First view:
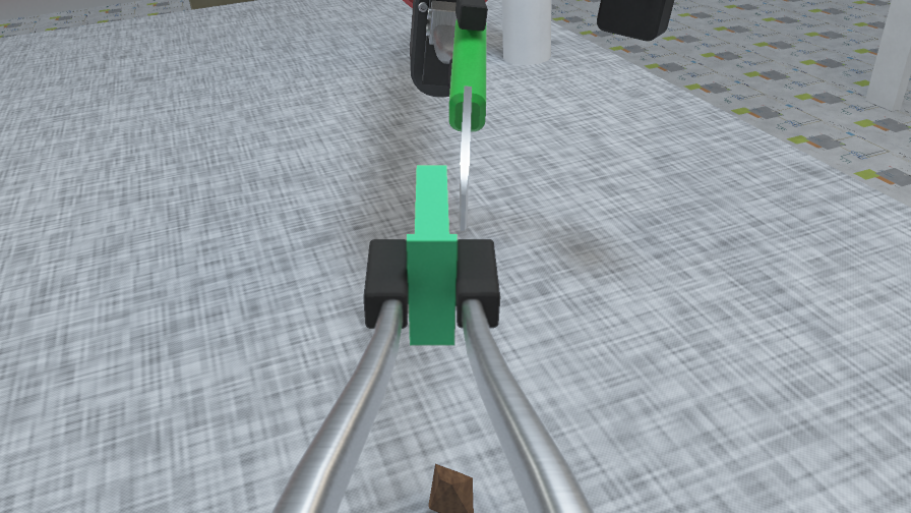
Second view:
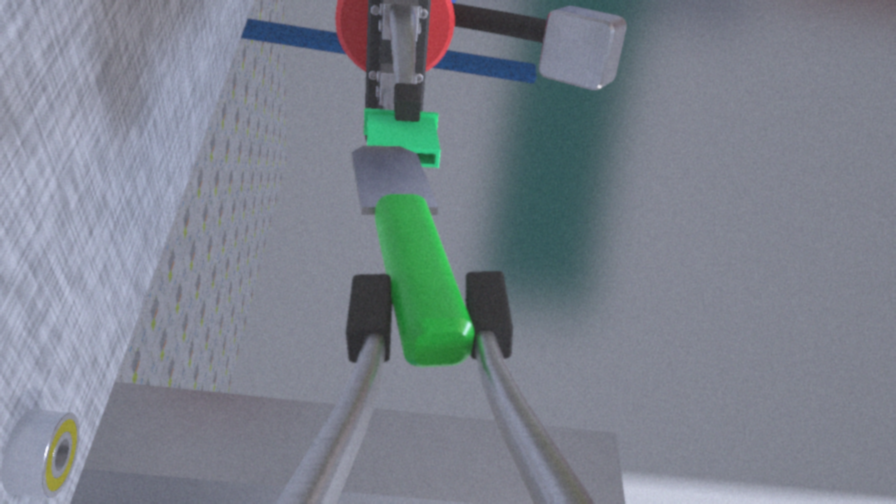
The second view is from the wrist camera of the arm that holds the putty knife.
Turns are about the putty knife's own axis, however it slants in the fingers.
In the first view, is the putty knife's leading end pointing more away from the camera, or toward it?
toward

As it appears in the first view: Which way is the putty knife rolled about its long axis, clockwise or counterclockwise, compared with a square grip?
counterclockwise
